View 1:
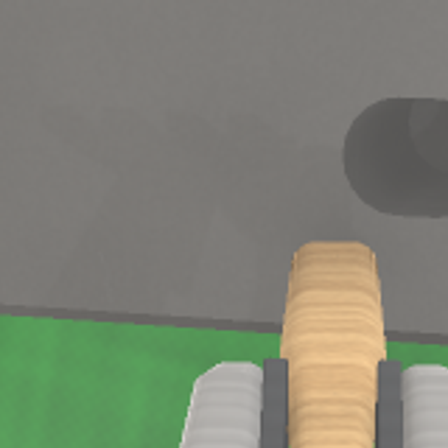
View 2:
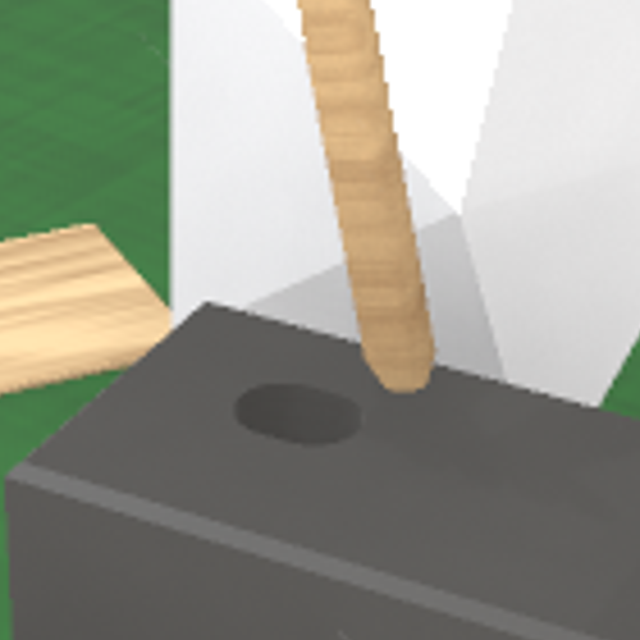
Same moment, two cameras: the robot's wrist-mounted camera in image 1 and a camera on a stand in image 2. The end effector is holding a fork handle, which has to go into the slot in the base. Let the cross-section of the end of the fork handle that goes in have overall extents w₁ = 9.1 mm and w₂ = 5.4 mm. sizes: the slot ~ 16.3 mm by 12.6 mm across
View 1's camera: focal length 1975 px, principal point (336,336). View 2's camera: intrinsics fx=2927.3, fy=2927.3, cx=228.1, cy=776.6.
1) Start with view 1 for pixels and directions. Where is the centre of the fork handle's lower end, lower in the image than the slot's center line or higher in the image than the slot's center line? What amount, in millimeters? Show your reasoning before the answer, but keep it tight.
Leading end at (334,259), slot at (417,157)
Gap along the axis ≈ 0.8 mm
Pushed straight in, it lands at (336,258)
Its miss has a component of 103.7 px toward the bottom of the picture
Scale that way ≈ 9.32 px/mm
Offset = 103.7 / 9.32 = 11.1 mm
So: lower, 11.1 mm
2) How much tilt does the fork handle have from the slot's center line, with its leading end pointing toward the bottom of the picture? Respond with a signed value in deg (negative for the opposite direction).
-1
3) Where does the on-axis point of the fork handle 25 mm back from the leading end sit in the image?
(333,308)
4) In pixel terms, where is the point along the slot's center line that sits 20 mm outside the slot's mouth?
(376,182)
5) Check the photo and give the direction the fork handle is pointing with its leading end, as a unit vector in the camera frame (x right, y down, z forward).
[0.00, -0.22, 0.98]
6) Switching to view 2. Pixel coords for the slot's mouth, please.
(298,413)
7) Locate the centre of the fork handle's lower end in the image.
(405,384)
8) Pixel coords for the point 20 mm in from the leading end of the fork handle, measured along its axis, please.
(376,230)
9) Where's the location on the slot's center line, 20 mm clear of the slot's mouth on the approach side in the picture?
(301,264)
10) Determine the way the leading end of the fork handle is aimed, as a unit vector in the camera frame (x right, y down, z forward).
[0.20, 0.84, 0.51]
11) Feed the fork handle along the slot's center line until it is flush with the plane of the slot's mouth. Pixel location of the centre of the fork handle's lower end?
(405,389)
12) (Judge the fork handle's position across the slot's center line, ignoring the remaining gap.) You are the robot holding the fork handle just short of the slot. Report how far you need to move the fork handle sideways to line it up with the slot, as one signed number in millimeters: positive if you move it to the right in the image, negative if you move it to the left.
-12.8 mm
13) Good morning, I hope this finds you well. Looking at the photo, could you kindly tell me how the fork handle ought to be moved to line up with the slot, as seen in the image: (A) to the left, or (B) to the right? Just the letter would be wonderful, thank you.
A
